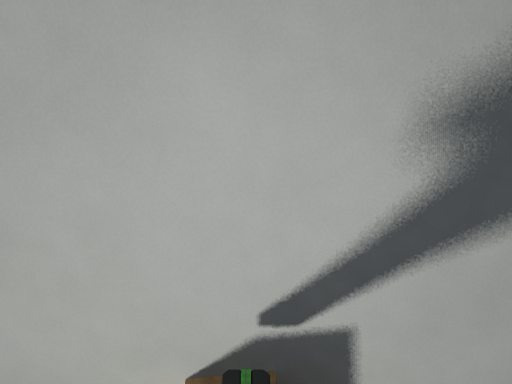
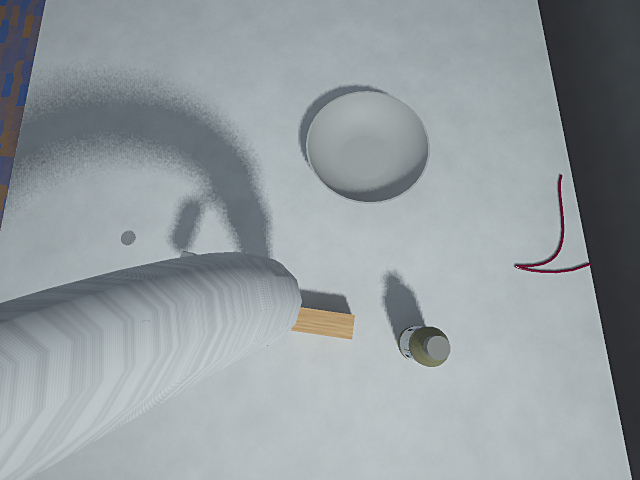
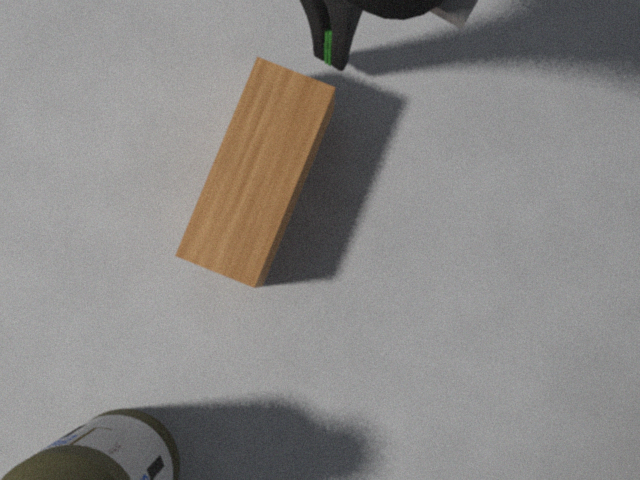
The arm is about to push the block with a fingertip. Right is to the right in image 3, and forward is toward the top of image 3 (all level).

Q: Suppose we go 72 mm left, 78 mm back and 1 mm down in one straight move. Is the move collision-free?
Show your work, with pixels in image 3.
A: Path of the gripper's tip: (330, 59) to (165, 237)
Height above the table: 15 mm to 14 mm
After 13 mm, a finger hits the block at (318, 81).
Answer: No.
